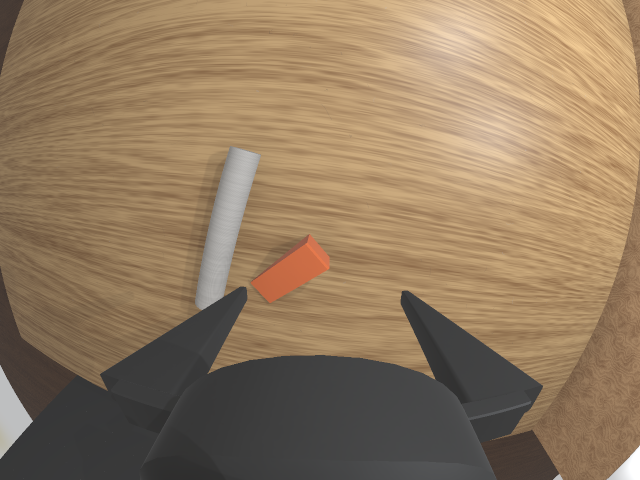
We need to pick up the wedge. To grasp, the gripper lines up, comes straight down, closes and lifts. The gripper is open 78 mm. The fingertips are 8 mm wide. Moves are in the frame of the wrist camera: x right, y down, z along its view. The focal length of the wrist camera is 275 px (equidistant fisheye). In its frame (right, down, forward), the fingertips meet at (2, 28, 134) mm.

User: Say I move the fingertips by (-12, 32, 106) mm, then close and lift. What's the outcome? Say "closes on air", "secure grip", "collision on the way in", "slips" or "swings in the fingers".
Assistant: closes on air

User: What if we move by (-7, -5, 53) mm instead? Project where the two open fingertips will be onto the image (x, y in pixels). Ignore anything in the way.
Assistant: (256, 271) and (369, 274)

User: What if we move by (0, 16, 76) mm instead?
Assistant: (272, 294) and (372, 297)

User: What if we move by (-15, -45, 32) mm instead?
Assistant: (236, 211) and (362, 213)

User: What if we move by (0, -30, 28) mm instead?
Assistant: (258, 235) and (388, 238)

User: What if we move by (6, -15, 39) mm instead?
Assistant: (272, 258) and (393, 261)

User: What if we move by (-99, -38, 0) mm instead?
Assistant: (102, 221) and (206, 221)

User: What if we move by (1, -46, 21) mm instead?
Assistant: (257, 206) and (392, 209)

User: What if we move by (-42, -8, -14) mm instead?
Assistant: (161, 277) and (317, 286)
